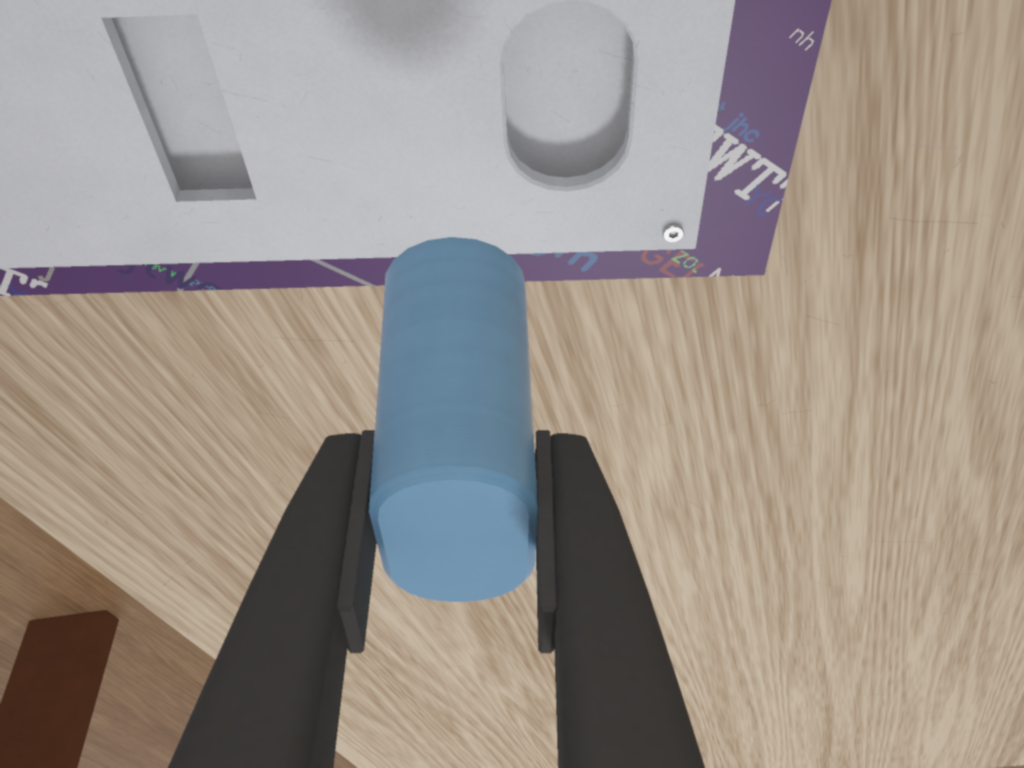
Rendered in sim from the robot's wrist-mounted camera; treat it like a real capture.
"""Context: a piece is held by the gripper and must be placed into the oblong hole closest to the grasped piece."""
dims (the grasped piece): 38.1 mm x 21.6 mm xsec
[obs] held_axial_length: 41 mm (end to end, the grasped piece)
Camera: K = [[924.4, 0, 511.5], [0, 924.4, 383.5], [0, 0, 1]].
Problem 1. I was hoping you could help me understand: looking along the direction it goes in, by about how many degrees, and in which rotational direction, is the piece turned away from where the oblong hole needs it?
2° clockwise

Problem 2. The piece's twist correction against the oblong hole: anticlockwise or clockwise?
The twist correction is anticlockwise.

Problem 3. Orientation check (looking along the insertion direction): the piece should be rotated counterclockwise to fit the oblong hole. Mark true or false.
True

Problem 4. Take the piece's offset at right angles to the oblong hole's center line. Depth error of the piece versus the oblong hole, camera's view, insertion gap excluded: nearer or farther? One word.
farther

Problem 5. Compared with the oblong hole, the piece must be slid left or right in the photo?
Right

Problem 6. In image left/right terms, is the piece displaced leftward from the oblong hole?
Yes

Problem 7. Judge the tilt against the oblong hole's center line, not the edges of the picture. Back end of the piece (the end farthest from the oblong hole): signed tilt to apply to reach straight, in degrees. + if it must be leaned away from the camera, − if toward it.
-2°

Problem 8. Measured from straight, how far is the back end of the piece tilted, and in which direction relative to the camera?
2°, away from the camera

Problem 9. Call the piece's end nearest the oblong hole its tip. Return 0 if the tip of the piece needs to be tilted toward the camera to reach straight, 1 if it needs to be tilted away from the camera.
1

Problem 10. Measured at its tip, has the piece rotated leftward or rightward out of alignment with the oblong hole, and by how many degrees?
Leftward, 2°
